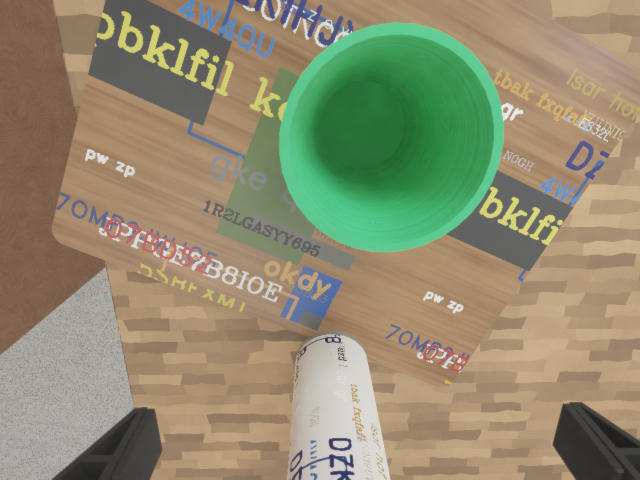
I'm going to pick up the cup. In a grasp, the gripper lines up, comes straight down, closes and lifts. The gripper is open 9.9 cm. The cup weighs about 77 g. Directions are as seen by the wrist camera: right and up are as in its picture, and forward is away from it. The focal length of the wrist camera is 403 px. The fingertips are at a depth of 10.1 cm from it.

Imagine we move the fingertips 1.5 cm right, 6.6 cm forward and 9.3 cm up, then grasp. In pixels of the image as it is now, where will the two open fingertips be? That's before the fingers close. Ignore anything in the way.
(260, 129) and (499, 127)

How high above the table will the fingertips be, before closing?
8.0 cm

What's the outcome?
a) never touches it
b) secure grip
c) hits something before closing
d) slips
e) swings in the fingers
b
